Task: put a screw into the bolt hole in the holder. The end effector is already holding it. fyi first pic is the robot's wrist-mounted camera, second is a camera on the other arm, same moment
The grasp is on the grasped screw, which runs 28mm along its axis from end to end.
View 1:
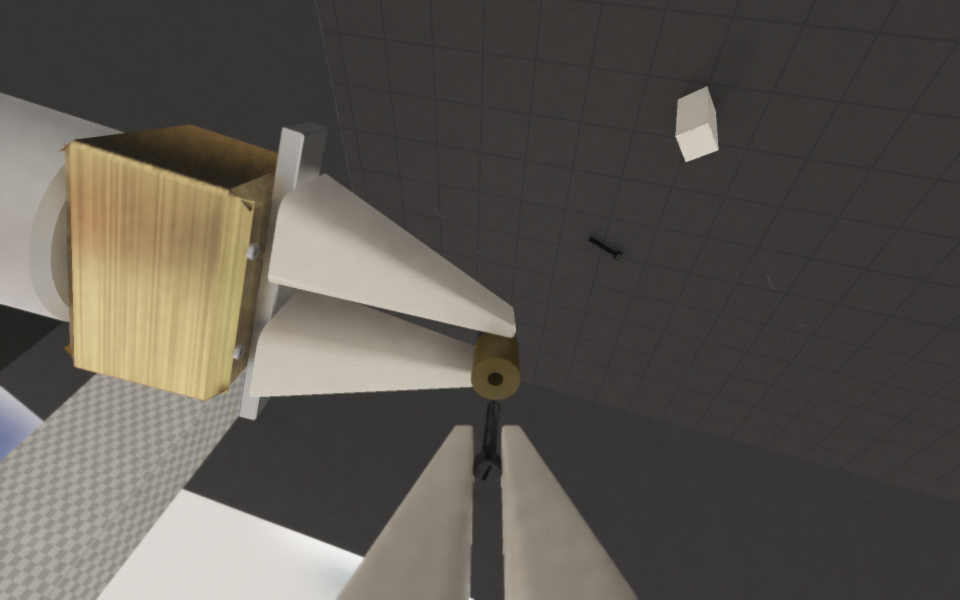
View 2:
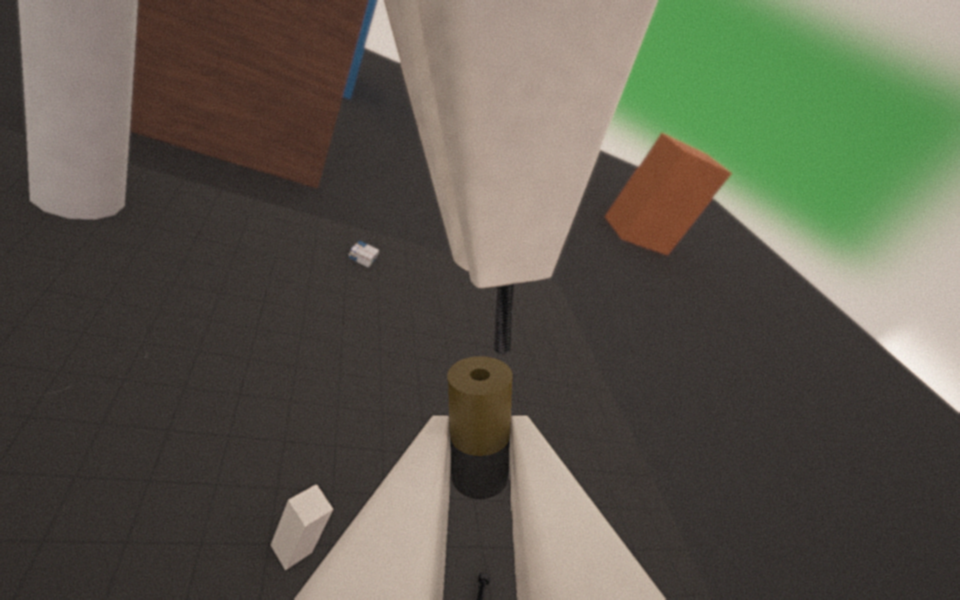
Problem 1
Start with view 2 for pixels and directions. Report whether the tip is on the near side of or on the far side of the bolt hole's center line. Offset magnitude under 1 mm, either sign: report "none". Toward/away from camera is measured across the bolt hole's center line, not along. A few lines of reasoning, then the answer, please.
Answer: View 2: tip at (502,349), bolt hole at (480,374)
View 1: tip at (493,405), bolt hole at (495,379)
Let g be the gap along the axis, d the offset away from view 2's camera, and s the offset to the right in view 2
s ≈ 5.1 mm
In view 2 it looks 5.7 mm out along the axis: 0.81 g + 0.58 d - 0.02 s = 5.7
In view 1 it looks -0.2 mm across the axis (right is positive): 0.94 d - 0.33 s = -0.2
Solving: g = 6.0 mm, d = 1.6 mm
So: far side

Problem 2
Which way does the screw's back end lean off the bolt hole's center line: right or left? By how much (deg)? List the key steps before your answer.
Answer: Tip at (502,349)
10 mm back along its center line: (503,312)
If it were straight, that would be at (503,311)
The difference has a component of 0.7 px right
At about 4.5 px/mm, that's 0.7 / 4.5 = 0.2 mm
Its back end leans asin(0.2 / 10) = 1° that way, so its tip points left
So: right, 1°
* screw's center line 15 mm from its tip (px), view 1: (490,438)
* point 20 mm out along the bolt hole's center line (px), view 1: (494,420)
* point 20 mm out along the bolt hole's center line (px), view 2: (480,298)
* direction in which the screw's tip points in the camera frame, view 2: [-0.01, 0.87, 0.49]
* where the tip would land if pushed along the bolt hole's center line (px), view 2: (501,371)
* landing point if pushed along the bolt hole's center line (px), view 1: (494,393)
